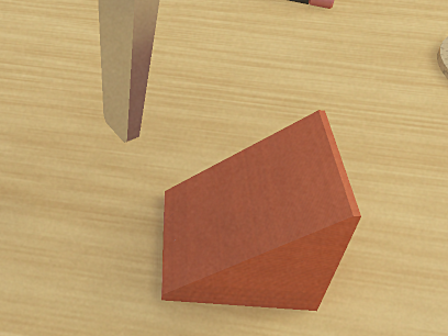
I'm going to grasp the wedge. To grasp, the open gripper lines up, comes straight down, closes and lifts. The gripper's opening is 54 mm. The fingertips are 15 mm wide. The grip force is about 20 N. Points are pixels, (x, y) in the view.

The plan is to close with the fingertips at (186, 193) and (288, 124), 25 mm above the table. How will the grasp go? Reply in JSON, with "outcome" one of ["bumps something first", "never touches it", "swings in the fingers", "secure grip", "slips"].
{"outcome": "slips"}
